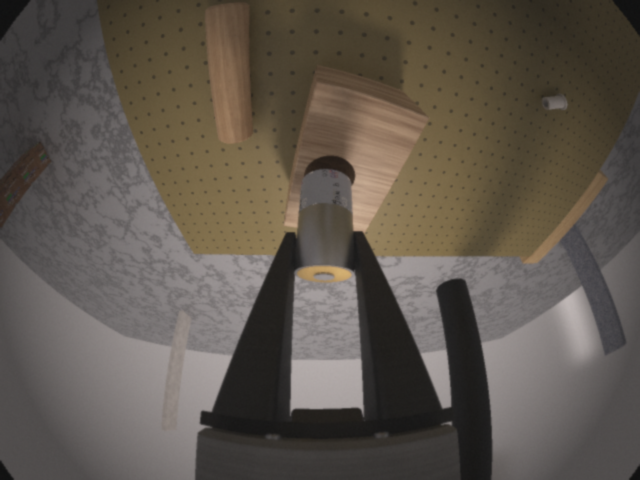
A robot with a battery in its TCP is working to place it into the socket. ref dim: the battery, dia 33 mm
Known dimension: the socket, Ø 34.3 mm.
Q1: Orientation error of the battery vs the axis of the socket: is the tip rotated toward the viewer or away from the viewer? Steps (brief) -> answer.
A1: Tip at [326, 185]
50 mm back along its center line: [324, 256]
If it were straight, that would be at [328, 245]
The difference has a component of 12.4 px away from the viewer
At about 1.09 px/mm, that's 12.4 / 1.09 = 11.4 mm
Its tail end leans asin(11.4 / 50) = 13° that way, so its tip points toward the viewer
So: toward
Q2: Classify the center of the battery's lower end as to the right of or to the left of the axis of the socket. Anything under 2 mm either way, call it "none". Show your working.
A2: Tip at [326, 185], socket at [329, 177]
Gap along the axis ≈ 4.8 mm
Pushed straight in, it lands at [326, 181]
Its miss has a component of 3.8 px to the left
Scale that way ≈ 1.5 px/mm
Offset = 3.8 / 1.5 = 2.5 mm
So: left
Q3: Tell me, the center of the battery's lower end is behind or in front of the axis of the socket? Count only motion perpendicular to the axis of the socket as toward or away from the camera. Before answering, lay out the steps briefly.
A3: Tip at [326, 185], socket at [329, 177]
Gap along the axis ≈ 4.8 mm
Pushed straight in, it lands at [326, 181]
Its miss has a component of 3.6 px away from the viewer
Scale that way ≈ 1.18 px/mm
Offset = 3.6 / 1.18 = 3.1 mm
So: behind
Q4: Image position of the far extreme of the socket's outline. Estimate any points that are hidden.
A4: [330, 196]
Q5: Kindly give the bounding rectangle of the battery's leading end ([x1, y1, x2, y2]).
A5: [301, 168, 351, 199]
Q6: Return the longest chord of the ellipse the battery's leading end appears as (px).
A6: 50 px
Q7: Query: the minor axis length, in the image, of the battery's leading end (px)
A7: 31 px
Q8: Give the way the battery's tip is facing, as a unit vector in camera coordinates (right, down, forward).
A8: [0.03, -0.92, 0.39]
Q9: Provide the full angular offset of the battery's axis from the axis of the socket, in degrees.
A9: 13°
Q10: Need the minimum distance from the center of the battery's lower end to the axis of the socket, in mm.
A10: 3.9 mm
